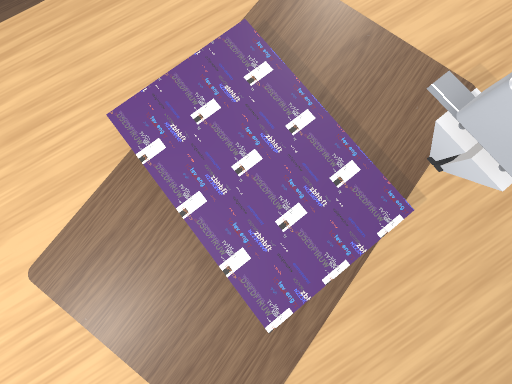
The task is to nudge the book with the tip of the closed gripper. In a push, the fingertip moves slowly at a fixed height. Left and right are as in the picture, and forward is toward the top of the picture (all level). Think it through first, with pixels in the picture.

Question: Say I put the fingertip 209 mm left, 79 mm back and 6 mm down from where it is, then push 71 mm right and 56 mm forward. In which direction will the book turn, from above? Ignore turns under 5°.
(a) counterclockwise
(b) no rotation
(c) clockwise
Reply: Center of mass: [255, 164]
Path: [176, 260] to [267, 188]
Looking along the push, its line passes 21 mm right of the center of mass.
Pushing on the right turns it counterclockwise.
Answer: a
